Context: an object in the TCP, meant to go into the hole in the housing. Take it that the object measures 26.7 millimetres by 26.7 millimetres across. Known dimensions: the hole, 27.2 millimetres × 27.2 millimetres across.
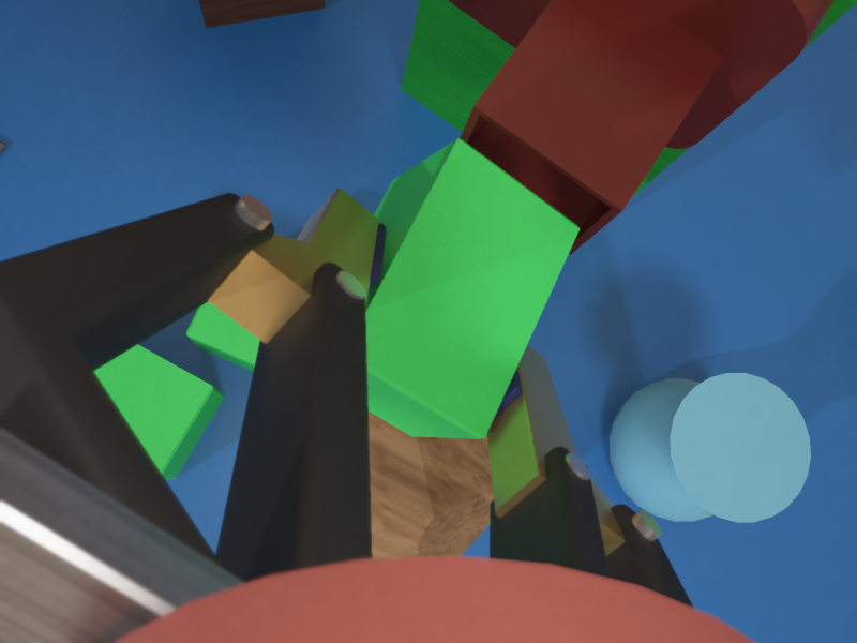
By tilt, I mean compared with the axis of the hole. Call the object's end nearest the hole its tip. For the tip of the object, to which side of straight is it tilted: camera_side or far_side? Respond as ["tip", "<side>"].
["tip", "far_side"]
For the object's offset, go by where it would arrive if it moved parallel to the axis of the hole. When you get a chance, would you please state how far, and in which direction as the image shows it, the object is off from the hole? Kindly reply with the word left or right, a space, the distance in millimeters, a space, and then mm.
left 5.1 mm
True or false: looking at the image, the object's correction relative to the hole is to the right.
True
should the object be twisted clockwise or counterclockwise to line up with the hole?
counterclockwise
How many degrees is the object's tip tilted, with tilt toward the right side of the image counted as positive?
-8°
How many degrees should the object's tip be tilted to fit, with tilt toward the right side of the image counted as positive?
8°
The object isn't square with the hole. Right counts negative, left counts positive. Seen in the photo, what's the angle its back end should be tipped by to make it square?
8°
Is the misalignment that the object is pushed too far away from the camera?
No
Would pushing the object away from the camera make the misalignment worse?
No
